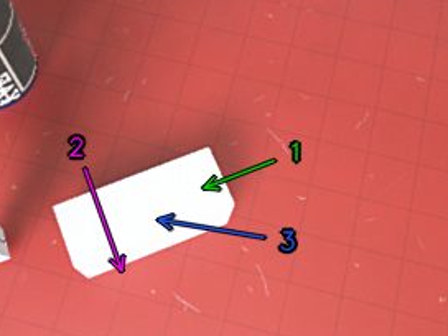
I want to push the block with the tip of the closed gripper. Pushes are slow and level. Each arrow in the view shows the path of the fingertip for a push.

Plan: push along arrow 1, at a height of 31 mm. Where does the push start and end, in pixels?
From (274, 160) to (204, 187)

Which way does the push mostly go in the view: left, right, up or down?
left

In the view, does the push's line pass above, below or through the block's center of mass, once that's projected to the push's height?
Through it

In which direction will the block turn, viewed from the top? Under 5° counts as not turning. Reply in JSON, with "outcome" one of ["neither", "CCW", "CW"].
{"outcome": "neither"}
